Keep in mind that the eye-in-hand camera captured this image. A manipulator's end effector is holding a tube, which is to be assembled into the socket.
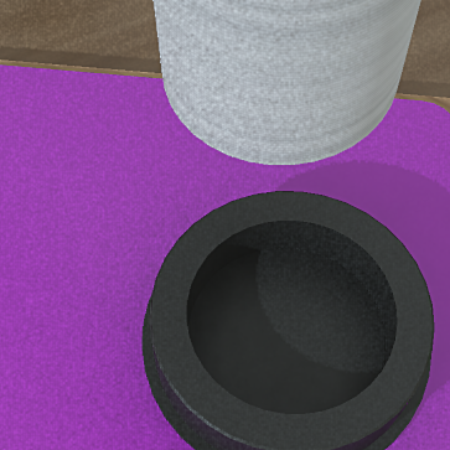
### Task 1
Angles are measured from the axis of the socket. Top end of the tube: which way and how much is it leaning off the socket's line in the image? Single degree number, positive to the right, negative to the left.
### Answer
-2°

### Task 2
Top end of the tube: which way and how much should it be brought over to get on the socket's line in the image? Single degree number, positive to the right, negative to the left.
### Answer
2°

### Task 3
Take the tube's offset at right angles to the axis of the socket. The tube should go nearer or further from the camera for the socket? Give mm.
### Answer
Nearer, 22.4 mm.

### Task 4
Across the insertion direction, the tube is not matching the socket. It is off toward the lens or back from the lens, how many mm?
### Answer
Back from the lens, 22.4 mm.

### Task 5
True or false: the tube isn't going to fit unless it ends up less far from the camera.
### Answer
True

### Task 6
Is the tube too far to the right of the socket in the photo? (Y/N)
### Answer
N
